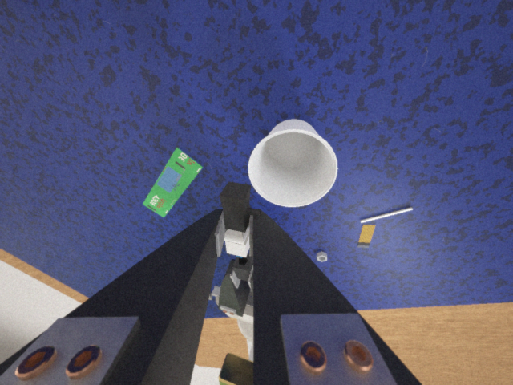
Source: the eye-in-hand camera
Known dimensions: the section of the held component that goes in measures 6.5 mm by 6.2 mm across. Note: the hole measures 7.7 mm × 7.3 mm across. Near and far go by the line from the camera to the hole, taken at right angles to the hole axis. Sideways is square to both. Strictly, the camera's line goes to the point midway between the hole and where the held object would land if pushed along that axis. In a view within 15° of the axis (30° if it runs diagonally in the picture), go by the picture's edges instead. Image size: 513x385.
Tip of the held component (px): (240,254)
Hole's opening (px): (242,260)
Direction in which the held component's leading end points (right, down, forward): [-0.01, 0.80, 0.60]
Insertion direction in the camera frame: [0.09, 0.69, 0.72]
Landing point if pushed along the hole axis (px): (242,260)
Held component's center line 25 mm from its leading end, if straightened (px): (234,236)

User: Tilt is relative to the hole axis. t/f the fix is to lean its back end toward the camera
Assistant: true

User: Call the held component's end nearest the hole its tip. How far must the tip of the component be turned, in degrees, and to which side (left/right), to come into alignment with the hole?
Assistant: 8.4 degrees, right

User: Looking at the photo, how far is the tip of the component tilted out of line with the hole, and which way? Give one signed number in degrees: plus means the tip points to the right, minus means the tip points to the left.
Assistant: -8.4°

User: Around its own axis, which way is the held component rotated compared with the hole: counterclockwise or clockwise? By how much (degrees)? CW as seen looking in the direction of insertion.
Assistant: Hard to tell from this view: somewhere between 21.0 degrees clockwise and 9.0 degrees counterclockwise. I'd look again from closer, or from another side.
